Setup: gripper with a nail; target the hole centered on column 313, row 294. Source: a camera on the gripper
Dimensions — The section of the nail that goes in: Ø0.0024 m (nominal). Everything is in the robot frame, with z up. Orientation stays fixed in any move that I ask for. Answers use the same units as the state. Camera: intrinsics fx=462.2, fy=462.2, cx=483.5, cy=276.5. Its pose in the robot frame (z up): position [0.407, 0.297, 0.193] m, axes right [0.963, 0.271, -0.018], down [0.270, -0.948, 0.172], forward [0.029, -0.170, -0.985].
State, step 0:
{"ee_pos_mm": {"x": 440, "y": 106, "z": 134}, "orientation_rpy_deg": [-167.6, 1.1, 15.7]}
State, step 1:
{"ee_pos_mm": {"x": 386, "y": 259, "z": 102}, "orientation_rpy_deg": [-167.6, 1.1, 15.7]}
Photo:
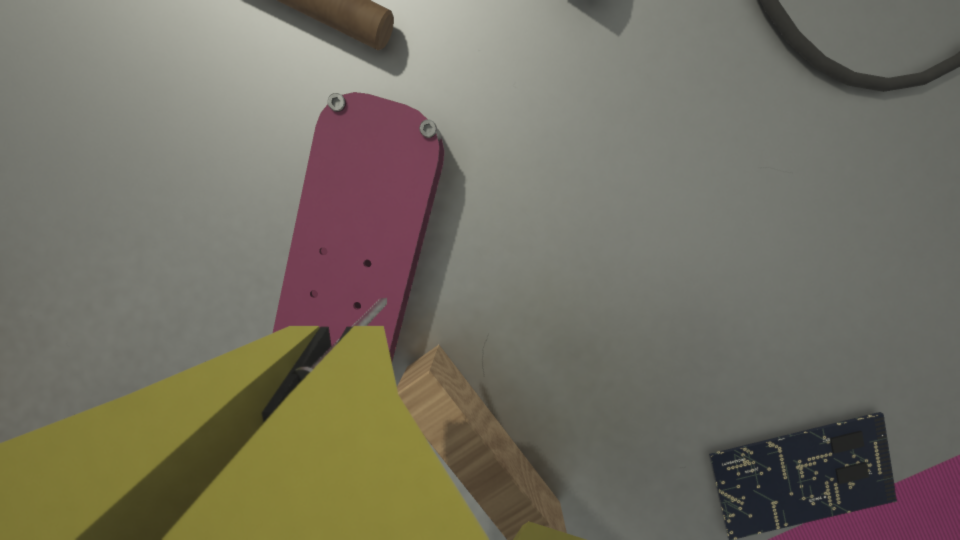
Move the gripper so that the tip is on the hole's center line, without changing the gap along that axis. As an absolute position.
{"x": 355, "y": 243, "z": 102}
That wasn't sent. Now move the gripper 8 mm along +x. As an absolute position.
{"x": 394, "y": 259, "z": 102}
